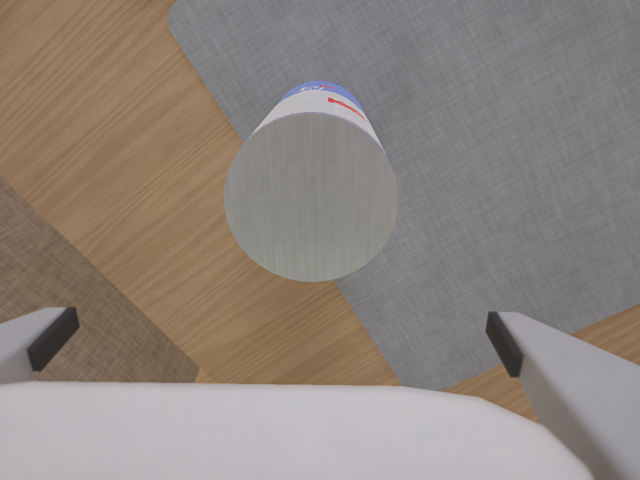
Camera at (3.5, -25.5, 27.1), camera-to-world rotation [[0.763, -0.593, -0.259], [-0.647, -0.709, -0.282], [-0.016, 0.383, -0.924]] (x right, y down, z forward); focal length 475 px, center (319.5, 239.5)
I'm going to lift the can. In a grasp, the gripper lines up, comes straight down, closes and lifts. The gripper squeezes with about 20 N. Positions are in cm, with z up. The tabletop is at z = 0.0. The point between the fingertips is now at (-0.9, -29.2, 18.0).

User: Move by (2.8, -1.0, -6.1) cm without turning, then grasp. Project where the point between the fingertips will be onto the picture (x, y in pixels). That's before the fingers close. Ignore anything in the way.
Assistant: (380, 195)

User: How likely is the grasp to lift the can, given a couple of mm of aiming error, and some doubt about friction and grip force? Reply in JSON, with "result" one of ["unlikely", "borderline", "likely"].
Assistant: {"result": "unlikely"}

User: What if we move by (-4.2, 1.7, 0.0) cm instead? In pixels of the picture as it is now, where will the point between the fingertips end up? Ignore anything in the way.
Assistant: (100, 367)

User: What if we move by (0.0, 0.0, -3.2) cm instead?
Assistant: (291, 258)

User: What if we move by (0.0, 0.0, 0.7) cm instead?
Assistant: (278, 336)
